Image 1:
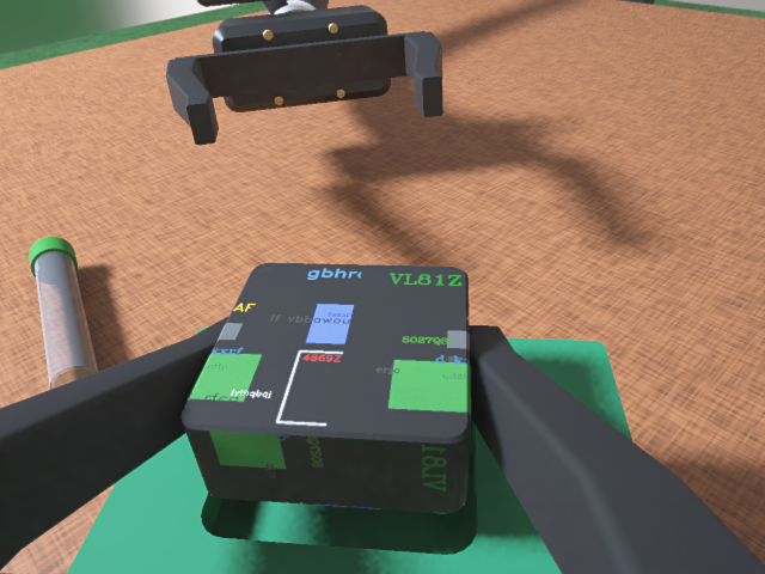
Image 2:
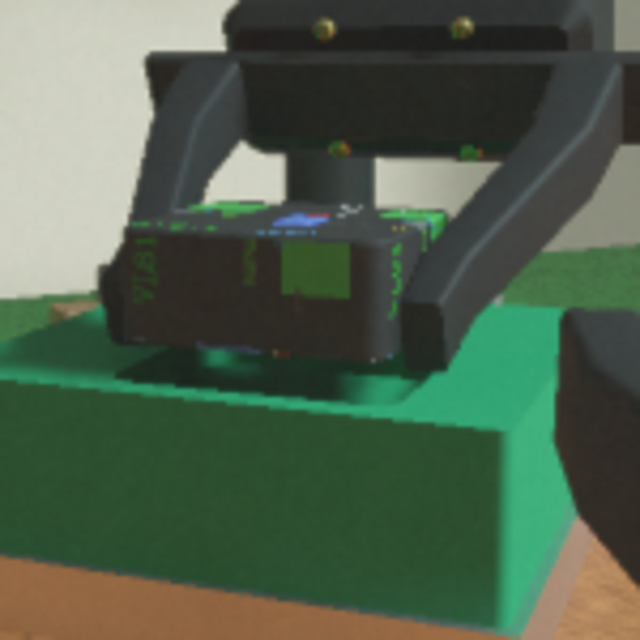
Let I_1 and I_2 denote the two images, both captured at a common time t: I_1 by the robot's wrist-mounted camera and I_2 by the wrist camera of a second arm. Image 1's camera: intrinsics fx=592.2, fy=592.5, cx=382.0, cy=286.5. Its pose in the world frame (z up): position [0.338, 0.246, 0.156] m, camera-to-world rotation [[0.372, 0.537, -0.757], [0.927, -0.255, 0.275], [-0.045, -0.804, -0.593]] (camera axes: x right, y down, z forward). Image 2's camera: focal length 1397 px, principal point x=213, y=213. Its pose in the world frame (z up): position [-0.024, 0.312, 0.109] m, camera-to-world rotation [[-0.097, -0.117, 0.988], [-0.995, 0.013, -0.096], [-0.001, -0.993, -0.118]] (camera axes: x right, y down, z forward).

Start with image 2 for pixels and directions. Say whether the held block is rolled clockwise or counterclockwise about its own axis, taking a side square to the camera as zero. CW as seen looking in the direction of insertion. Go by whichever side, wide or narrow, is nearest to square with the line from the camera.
Clockwise
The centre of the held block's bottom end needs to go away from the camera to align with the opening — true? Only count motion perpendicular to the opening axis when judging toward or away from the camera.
Yes
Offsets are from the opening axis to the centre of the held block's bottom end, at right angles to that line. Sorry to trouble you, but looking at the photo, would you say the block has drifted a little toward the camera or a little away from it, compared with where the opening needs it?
toward
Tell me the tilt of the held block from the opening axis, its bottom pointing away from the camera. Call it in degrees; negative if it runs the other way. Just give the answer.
0
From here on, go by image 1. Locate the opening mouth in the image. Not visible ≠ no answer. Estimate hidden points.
x=352, y=431
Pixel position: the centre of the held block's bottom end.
x=350, y=406
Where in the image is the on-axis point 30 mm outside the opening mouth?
x=341, y=334
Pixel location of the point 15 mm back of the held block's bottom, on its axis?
x=345, y=358
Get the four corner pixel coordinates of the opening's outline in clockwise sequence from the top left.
x=265, y=344, x=473, y=352, x=478, y=557, x=191, y=535
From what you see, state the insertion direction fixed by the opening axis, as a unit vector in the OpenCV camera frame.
[0.05, 0.80, 0.59]
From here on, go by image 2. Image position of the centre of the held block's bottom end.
x=292, y=327
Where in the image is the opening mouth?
x=293, y=361
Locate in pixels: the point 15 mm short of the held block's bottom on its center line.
x=292, y=252
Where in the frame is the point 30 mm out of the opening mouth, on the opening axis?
x=294, y=213
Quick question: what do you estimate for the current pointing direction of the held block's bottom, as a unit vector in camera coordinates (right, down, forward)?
[0.00, 0.99, 0.12]
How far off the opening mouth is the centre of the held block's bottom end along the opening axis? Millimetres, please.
7 mm
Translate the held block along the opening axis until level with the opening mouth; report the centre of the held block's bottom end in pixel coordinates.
x=291, y=362
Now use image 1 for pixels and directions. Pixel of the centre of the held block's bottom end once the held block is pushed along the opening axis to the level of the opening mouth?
x=352, y=427
